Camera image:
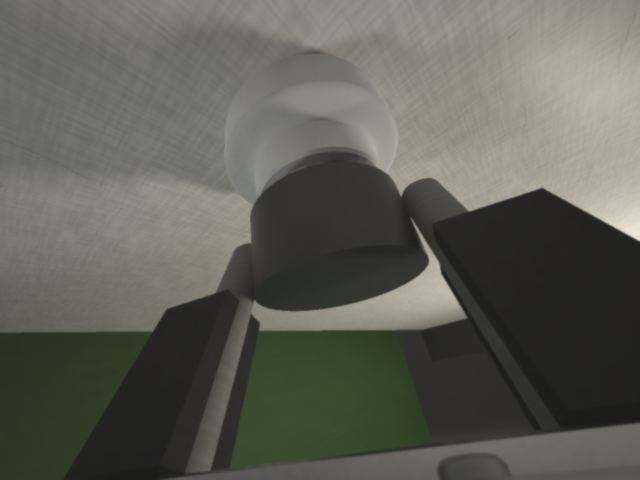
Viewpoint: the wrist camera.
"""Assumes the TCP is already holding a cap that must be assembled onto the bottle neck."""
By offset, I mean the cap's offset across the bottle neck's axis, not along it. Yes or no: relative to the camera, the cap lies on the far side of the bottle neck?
Yes
